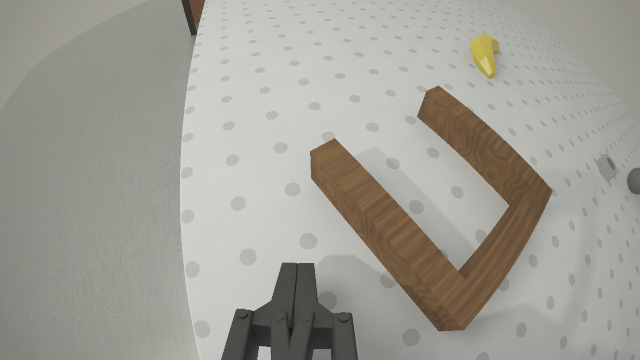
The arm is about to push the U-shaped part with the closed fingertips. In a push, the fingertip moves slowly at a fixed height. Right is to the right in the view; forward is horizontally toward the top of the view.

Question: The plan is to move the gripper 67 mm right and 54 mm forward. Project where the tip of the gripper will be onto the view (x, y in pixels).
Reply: (407, 188)

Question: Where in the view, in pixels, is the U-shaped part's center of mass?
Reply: (462, 201)

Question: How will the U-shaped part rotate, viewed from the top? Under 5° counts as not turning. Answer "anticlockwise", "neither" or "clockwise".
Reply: clockwise

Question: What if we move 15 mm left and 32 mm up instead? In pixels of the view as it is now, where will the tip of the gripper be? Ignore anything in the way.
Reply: (256, 258)

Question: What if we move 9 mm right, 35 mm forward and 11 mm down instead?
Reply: (316, 222)
